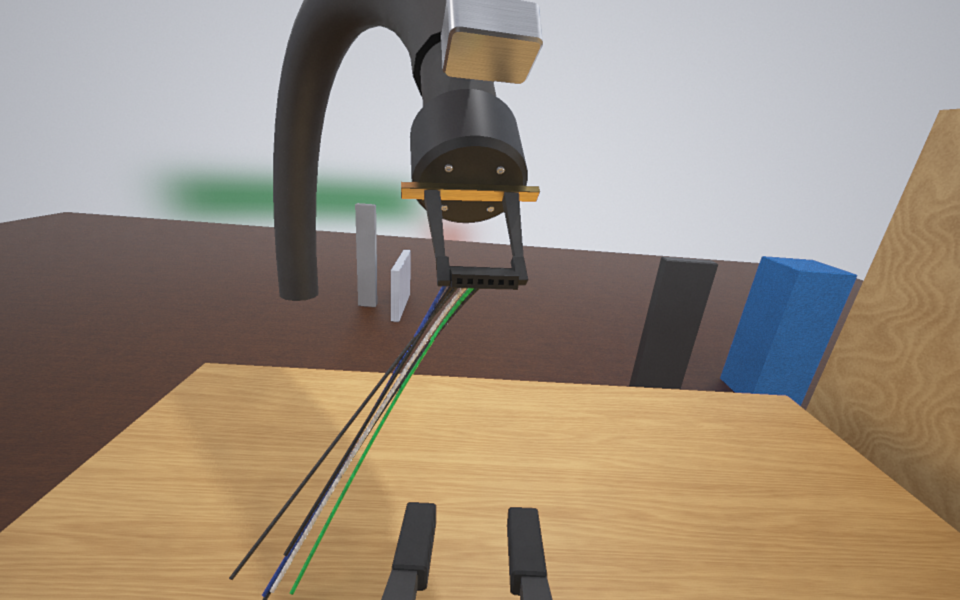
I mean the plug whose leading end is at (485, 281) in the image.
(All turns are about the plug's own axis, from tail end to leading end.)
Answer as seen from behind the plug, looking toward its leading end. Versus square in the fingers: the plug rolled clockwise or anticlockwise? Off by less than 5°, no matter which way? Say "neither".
neither
